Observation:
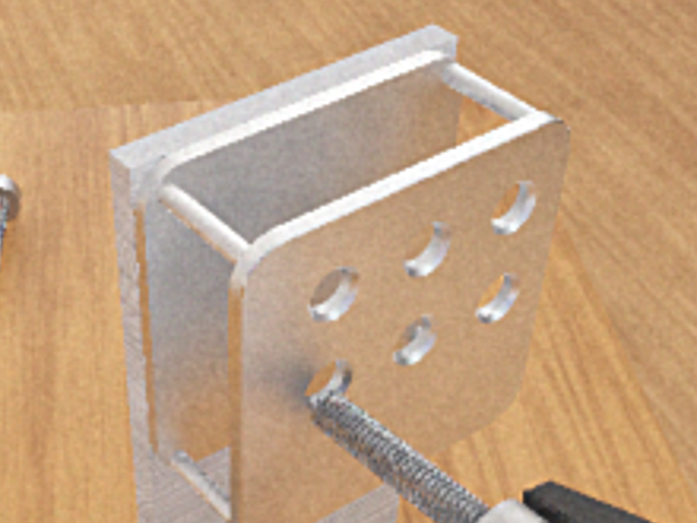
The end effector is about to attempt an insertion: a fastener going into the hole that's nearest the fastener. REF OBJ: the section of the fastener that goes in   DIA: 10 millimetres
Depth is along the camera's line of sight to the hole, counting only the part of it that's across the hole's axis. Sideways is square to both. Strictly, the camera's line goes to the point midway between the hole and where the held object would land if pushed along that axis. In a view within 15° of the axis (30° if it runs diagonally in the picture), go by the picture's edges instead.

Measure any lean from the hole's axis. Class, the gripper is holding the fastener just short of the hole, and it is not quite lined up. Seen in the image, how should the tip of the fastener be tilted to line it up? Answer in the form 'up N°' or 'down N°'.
up 3°
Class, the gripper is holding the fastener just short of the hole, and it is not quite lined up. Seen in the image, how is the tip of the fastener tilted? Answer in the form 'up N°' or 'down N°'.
down 3°
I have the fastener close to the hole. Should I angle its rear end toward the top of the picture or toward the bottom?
Bottom
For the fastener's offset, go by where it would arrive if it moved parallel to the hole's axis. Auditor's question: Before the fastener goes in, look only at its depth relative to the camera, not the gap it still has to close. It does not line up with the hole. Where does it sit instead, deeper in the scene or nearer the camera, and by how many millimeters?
Deeper in the scene, 2.4 mm
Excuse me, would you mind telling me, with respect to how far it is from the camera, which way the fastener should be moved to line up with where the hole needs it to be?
Nearer the camera
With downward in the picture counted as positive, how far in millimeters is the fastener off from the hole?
+4.3 mm
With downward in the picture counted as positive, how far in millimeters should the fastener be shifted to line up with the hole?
-4.3 mm
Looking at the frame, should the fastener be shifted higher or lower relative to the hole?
Higher
